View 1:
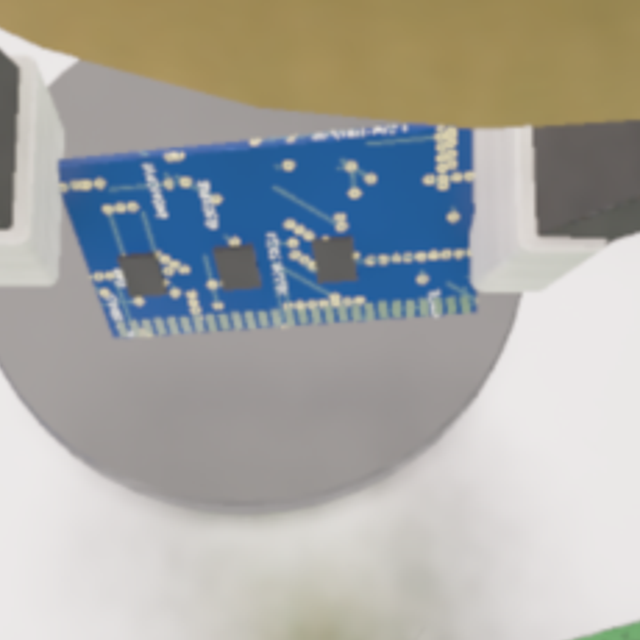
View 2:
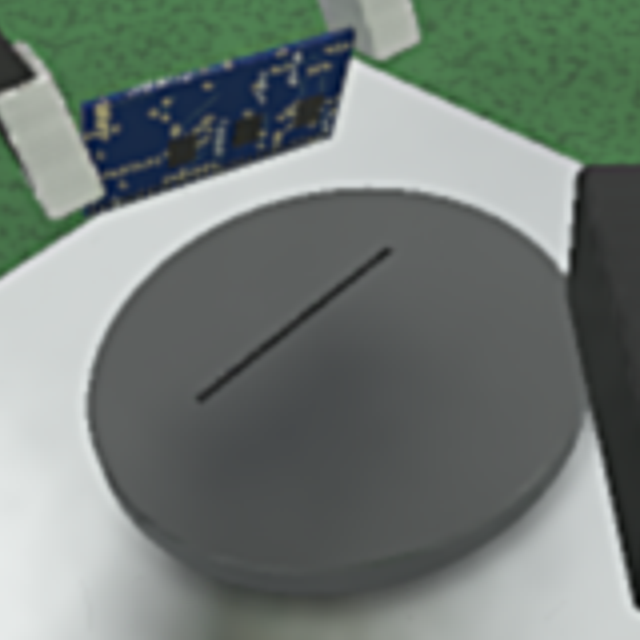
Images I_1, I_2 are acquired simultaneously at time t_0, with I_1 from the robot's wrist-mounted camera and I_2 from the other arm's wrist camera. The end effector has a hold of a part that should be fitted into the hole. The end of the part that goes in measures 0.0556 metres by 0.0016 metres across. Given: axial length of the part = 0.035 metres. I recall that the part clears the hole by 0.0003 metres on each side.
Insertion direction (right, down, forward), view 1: [0.06, 0.37, 0.93]
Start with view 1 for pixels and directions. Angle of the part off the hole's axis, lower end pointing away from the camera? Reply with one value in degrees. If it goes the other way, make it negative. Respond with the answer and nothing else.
-21
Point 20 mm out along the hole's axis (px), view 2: (284, 251)
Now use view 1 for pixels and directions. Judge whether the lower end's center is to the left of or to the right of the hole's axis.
Right
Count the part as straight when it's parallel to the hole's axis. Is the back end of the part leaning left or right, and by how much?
Left, 6°
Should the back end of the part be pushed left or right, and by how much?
Right, 6°
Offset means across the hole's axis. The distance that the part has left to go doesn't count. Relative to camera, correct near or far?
Far
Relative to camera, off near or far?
Near
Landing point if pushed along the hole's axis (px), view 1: (290, 384)
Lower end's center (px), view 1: (290, 323)
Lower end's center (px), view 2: (212, 174)
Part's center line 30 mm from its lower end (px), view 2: (224, 82)
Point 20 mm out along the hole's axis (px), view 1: (257, 239)
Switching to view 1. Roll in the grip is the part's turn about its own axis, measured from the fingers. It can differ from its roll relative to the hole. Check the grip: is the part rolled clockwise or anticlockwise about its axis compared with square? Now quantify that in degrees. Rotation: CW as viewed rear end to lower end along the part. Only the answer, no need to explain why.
Clockwise, 3°
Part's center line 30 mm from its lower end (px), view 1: (261, 173)
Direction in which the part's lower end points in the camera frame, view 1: [0.17, 0.68, 0.71]
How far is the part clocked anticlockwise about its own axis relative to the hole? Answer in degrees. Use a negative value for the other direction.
-16
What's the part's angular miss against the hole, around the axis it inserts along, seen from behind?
16 degrees clockwise
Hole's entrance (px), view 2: (299, 319)
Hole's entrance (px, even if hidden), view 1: (260, 285)
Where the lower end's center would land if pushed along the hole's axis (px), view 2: (239, 279)
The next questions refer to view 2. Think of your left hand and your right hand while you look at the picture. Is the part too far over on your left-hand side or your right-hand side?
It's too far over on the left-hand side.
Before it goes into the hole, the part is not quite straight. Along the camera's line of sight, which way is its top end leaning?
Toward the camera
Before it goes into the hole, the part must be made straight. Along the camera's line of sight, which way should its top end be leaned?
Away from the camera
